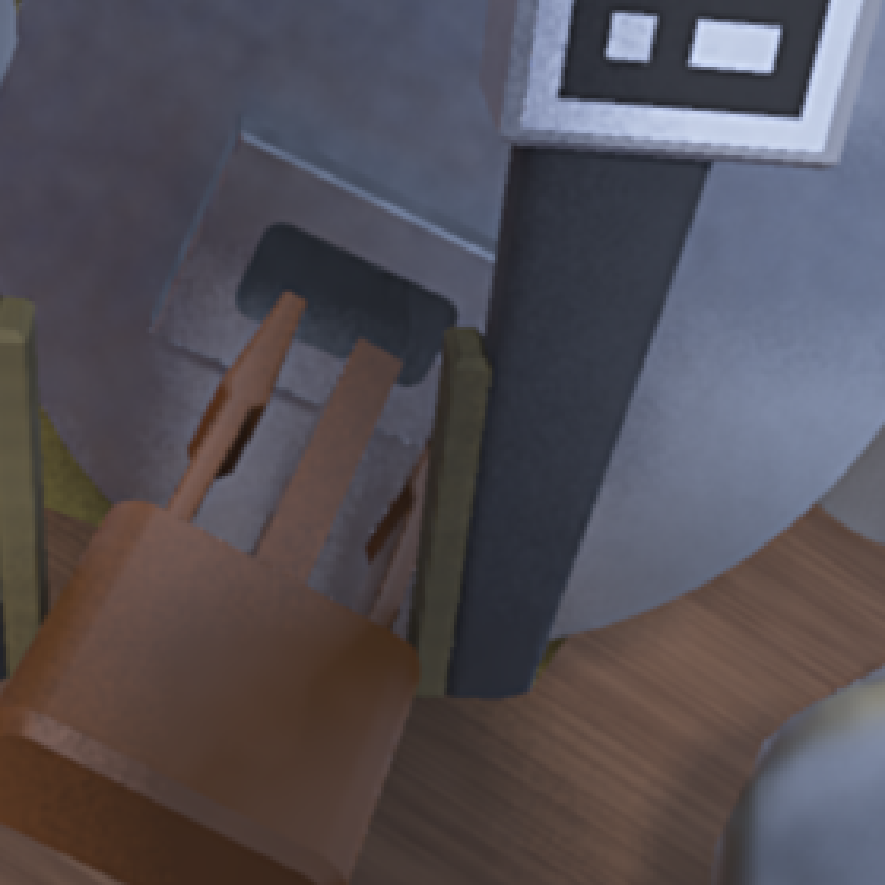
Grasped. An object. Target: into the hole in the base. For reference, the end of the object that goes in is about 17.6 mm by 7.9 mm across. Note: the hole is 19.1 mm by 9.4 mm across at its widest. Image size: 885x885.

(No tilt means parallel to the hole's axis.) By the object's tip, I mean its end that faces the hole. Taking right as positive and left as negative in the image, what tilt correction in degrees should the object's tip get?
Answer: -19.6°
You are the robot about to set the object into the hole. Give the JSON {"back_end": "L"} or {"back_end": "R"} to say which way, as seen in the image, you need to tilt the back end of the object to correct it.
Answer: {"back_end": "R"}
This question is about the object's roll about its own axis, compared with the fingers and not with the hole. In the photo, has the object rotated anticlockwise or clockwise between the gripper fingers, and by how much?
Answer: It has rotated 19.0° clockwise between the fingers.
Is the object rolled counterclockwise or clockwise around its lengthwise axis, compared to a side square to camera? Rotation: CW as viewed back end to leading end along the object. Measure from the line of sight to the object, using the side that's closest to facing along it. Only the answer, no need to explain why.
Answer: clockwise
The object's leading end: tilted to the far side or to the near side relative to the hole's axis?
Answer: near side
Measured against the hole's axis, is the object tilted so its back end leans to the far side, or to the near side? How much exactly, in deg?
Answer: 7.1° to the far side
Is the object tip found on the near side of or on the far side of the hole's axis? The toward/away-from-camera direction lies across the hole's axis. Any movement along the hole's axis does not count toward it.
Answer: near side
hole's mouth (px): (347, 307)
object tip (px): (361, 383)
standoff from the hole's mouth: 27.4 mm
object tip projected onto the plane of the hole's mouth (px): (343, 236)
